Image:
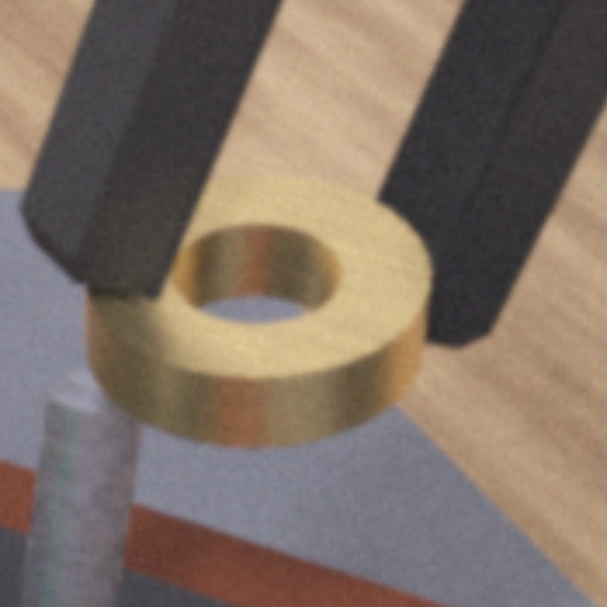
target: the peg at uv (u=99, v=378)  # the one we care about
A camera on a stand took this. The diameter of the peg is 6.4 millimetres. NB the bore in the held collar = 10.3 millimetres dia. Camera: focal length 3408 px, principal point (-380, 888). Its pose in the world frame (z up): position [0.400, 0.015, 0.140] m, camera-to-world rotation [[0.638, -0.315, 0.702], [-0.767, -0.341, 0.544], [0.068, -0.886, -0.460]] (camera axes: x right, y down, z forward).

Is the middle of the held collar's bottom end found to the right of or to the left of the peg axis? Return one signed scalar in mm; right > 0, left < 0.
9

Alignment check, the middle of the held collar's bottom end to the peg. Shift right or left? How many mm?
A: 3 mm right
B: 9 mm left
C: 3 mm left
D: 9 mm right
B

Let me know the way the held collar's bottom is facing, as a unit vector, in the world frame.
[0.34, 0.08, -0.94]

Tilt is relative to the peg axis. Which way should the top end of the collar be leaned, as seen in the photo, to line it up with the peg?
Right

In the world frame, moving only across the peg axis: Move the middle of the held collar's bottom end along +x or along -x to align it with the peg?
+x

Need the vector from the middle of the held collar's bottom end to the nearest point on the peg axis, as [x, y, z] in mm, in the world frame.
[1.2, 11.3, 0.0]

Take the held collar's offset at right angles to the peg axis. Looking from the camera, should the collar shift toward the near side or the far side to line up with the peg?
Far side

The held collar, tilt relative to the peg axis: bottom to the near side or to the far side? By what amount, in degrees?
20° to the far side
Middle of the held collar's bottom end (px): (253, 346)
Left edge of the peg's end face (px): (70, 374)
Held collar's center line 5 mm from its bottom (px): (256, 280)
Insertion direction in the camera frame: [-0.07, 0.89, 0.46]
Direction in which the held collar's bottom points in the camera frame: [0.10, 0.70, 0.71]
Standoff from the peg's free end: 5 mm
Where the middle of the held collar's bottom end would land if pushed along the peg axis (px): (240, 428)
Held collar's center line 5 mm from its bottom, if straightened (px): (266, 268)
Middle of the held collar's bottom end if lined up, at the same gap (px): (111, 298)
